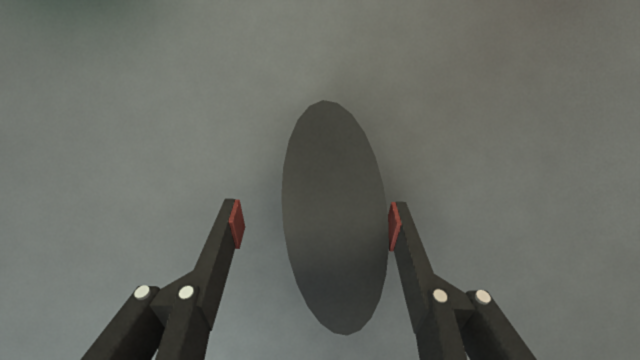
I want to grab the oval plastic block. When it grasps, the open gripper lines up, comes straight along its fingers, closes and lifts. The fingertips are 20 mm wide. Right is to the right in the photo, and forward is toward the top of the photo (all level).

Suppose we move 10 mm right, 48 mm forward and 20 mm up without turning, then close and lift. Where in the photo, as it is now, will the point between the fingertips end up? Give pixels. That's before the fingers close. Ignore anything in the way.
(339, 112)

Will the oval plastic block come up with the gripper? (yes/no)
no

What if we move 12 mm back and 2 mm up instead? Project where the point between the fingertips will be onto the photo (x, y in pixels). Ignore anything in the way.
(315, 239)
